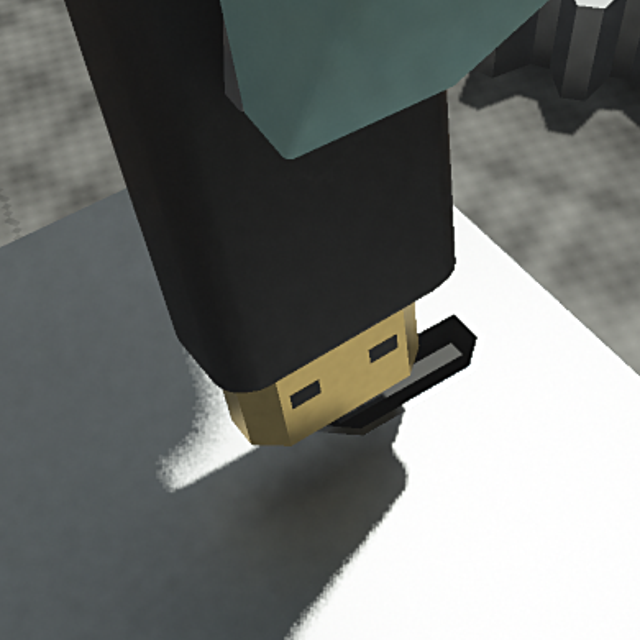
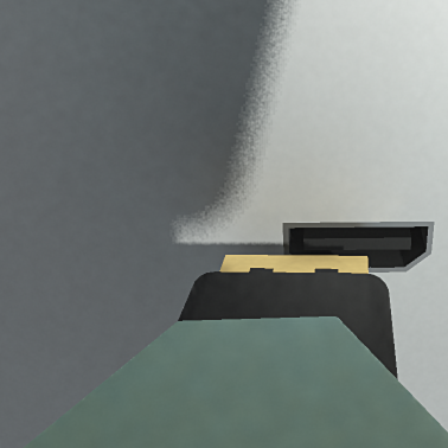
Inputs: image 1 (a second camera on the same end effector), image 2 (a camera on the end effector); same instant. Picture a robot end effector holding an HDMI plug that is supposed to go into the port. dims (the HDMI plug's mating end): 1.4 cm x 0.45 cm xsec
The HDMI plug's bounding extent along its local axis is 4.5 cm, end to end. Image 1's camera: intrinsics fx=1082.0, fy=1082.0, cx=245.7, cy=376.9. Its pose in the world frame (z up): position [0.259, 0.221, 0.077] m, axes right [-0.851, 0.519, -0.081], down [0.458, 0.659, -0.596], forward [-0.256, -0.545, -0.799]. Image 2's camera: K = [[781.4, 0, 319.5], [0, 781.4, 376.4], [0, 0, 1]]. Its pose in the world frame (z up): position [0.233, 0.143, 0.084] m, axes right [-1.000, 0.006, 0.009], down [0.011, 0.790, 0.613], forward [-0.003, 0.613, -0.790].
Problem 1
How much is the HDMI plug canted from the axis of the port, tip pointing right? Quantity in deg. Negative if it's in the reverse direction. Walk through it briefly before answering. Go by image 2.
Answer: Tip at (297, 275)
10 mm back along its center line: (290, 320)
If it were straight, that would be at (295, 332)
The difference has a component of 4.3 px left
At about 11.14 px/mm, that's 4.3 / 11.14 = 0.4 mm
Its tail end leans asin(0.4 / 10) = 2° that way, so its tip points right
Answer: +2

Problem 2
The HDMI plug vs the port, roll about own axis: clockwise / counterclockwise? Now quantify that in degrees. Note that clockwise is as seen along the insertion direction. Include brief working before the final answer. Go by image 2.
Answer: Across its tip, its midline runs from (227, 274) to (366, 276)
Matched to the port, that would run from (227, 274) to (366, 276)
So it's rolled about 0°
Answer: 0 deg

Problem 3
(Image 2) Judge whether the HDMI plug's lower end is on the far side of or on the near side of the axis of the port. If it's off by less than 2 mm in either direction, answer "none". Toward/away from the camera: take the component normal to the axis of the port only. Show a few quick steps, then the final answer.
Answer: Image 2: tip at (297, 275), port at (357, 247)
Image 1: tip at (333, 393), port at (397, 376)
Let g be the gap along the axis, d the offset away from image 2's camera, and s the offset to the right in image 2
s ≈ -6.3 mm
In image 2 it looks 2.1 mm out along the axis: 0.48 g + 0.88 d + 0.07 s = 2.1
In image 1 it looks -1.4 mm out along the axis: 0.6 g - 0.61 d + 0.52 s = -1.4
Solving: g = 3.9 mm, d = 0.8 mm
Answer: none

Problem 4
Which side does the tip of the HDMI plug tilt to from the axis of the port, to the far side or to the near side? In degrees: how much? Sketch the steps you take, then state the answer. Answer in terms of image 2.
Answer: Tip at (297, 275)
10 mm back along its center line: (290, 320)
If it were straight, that would be at (295, 332)
The difference has a component of 11.7 px to the near side
At about 9.26 px/mm, that's 11.7 / 9.26 = 1.3 mm
Its tail end leans asin(1.3 / 10) = 7° that way, so its tip points to the far side
Answer: 7 deg to the far side
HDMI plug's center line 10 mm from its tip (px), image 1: (314, 290)
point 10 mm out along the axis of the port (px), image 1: (401, 287)
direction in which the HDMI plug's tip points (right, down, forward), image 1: [0.18, 0.65, 0.73]
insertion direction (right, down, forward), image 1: [0.08, 0.60, 0.80]
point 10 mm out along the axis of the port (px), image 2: (362, 299)
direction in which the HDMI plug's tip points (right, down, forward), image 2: [0.03, -0.51, 0.86]
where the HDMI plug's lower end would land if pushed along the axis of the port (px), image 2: (297, 256)
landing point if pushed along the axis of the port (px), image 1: (334, 424)

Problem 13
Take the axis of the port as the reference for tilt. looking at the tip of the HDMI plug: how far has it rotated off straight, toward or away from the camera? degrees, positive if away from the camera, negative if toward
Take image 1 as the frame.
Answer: -4°
